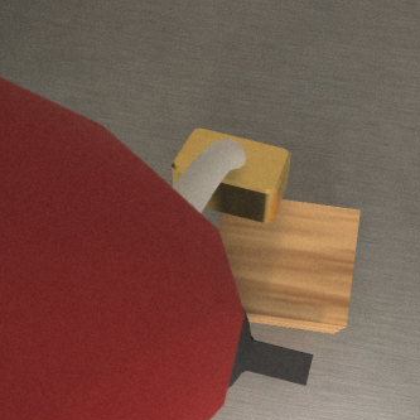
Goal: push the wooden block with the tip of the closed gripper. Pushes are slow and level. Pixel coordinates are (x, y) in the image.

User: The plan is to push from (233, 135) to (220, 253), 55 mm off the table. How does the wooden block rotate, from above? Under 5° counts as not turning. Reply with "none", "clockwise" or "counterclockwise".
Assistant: counterclockwise
